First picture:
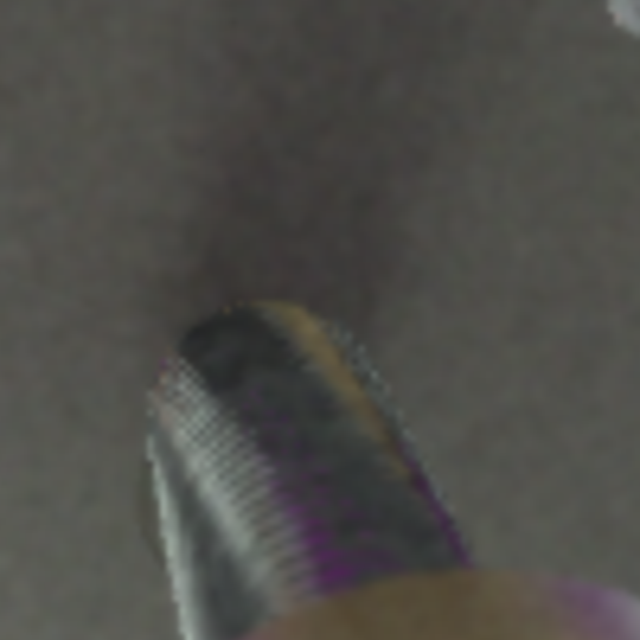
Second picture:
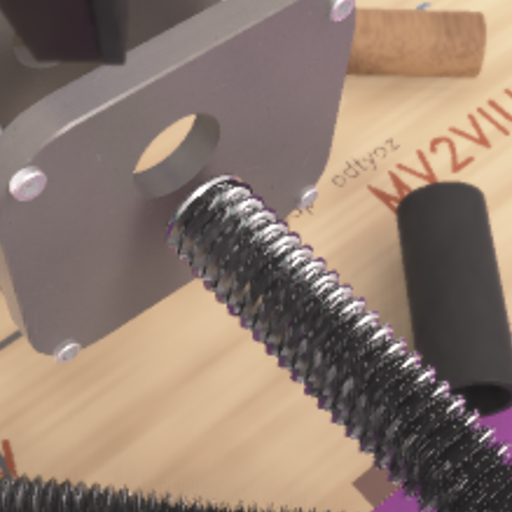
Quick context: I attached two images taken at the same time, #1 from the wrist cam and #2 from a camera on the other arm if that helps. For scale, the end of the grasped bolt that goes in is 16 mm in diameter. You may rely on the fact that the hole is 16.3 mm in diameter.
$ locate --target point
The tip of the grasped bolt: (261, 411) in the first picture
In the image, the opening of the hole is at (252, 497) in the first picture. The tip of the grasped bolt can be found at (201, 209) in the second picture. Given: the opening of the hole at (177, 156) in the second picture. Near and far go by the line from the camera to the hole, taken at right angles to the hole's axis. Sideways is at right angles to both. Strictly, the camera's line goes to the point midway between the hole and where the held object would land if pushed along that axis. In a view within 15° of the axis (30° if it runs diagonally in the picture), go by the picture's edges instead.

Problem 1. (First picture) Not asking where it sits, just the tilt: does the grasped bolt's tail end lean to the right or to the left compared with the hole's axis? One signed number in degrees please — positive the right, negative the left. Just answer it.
-2
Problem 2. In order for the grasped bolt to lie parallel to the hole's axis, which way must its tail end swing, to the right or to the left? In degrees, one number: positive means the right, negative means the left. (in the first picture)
2
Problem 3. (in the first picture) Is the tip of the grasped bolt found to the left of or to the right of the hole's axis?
right
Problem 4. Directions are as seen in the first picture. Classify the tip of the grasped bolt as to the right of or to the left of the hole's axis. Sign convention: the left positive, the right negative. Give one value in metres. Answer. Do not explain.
-0.0030
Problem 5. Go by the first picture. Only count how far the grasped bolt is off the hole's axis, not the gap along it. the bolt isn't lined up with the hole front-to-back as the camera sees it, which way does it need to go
back, away from the camera
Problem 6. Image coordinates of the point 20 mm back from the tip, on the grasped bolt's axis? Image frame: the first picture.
(290, 491)
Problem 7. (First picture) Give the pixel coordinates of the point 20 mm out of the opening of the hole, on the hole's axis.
(288, 583)
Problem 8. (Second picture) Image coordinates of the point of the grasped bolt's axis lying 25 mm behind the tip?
(309, 320)
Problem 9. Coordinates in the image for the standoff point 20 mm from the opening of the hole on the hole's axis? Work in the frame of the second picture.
(261, 246)
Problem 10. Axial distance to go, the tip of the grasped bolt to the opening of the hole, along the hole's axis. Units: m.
0.0057 m
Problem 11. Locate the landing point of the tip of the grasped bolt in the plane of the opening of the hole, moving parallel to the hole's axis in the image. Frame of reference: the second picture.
(179, 186)
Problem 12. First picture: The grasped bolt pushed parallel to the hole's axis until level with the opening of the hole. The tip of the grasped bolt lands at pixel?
(252, 391)
